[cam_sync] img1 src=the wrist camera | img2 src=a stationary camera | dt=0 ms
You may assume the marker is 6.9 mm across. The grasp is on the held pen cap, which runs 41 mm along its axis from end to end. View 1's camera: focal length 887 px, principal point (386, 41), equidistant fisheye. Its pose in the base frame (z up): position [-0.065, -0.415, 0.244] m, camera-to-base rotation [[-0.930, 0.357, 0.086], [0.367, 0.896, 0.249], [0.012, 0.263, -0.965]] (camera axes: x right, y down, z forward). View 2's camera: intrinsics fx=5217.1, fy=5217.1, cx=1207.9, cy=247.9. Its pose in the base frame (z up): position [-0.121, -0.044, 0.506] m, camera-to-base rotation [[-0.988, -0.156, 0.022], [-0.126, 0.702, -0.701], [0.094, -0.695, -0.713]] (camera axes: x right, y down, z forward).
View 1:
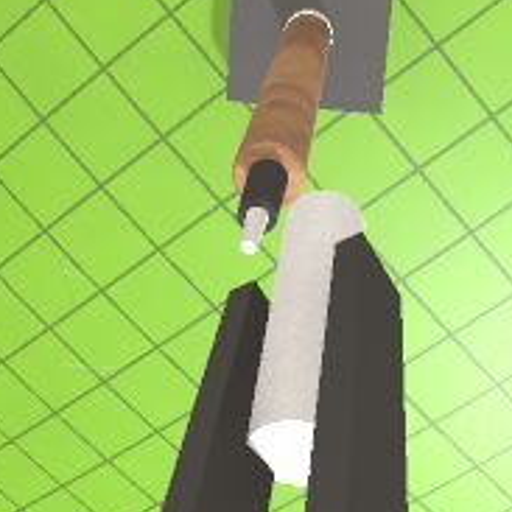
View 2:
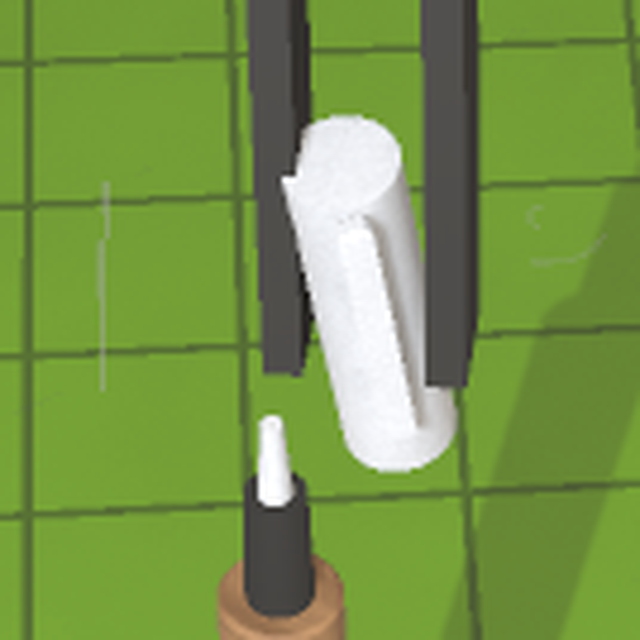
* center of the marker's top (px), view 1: (248, 247)
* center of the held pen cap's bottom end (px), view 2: (400, 426)
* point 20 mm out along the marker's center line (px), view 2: (264, 277)
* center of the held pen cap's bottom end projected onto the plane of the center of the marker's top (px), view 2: (401, 438)
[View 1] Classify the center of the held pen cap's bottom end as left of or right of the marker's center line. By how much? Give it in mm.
9.7 mm right
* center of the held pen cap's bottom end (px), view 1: (325, 220)
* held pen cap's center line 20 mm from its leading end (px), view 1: (313, 320)
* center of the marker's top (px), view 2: (271, 424)
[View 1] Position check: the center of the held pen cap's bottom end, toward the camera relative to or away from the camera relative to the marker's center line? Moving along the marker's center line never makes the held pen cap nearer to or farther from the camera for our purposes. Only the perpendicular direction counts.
toward
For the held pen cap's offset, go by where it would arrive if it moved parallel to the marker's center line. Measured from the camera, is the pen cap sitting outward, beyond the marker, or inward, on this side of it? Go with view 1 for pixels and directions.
Inward
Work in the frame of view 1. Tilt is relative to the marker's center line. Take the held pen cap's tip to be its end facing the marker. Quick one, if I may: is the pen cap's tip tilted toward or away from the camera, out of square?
Toward
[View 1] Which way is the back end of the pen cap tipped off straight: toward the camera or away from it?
The back end is tipped away from the camera.
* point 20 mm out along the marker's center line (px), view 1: (227, 325)
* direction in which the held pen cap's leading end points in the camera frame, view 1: [0.01, -0.41, 0.91]
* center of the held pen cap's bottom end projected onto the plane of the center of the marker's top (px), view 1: (326, 215)
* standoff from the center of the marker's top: 1.6 mm
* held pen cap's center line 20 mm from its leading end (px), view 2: (372, 301)
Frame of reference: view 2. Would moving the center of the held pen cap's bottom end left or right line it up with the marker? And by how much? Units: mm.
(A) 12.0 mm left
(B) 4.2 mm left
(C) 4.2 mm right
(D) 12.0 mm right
A
